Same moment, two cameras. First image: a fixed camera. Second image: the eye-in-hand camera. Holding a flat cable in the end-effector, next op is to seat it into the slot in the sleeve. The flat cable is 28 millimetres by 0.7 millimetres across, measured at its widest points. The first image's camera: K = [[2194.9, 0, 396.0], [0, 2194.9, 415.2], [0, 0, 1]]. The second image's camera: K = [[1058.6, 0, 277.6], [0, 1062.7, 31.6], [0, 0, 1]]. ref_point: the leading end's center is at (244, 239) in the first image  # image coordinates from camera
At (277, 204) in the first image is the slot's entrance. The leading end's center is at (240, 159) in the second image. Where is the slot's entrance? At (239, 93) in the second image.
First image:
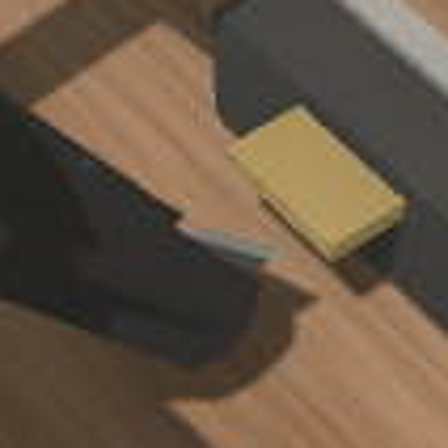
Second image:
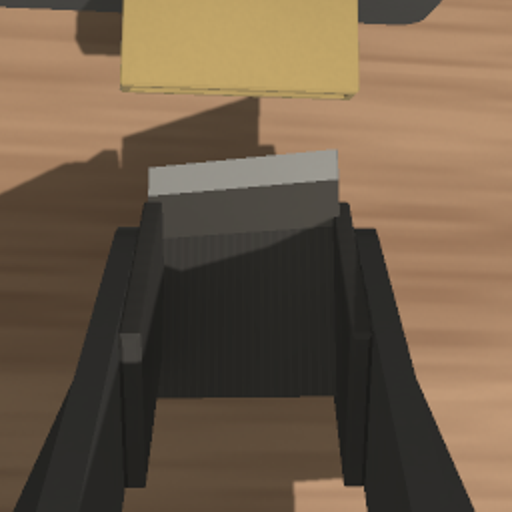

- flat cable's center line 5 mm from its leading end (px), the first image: (223, 251)
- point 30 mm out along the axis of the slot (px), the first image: (149, 279)
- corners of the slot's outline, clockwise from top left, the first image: (230, 156), (325, 246), (325, 253), (230, 163)
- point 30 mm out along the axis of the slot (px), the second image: (237, 323)
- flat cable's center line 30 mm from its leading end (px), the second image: (239, 391)
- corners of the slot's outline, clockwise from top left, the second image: (131, 87), (346, 95), (343, 98), (130, 90)
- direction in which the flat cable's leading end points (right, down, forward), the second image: [-0.01, -0.95, 0.33]
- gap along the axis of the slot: 8.4 mm
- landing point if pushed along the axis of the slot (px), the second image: (241, 99)
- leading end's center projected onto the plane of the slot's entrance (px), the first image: (279, 219)
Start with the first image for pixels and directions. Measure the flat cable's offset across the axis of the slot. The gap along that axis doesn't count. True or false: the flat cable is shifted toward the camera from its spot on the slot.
False
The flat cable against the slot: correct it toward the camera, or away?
toward the camera
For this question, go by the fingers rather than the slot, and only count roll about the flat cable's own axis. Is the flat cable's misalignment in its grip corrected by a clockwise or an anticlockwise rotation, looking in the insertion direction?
Clockwise
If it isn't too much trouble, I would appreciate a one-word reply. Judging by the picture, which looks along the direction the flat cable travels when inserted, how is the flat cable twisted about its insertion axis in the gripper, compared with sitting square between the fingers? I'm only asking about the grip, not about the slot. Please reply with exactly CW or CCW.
CCW
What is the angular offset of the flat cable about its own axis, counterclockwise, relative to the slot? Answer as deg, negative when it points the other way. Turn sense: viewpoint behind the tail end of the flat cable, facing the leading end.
+31.4
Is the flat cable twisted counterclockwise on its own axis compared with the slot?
yes
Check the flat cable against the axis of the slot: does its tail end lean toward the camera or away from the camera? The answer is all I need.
toward
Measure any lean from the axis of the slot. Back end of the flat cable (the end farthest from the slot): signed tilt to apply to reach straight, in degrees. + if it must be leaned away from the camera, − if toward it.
2.5°
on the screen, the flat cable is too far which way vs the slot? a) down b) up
a
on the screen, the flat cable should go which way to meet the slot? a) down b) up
b
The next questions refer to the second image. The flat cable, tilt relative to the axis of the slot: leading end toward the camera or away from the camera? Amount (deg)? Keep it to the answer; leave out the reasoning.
away, 2.9°
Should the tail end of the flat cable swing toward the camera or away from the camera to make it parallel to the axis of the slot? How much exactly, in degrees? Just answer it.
away, 2.9°
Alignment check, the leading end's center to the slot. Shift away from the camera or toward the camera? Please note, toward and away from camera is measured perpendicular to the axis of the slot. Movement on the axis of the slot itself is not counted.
toward
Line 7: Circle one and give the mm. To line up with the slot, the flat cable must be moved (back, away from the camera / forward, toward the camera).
Forward, toward the camera, 3.7 mm
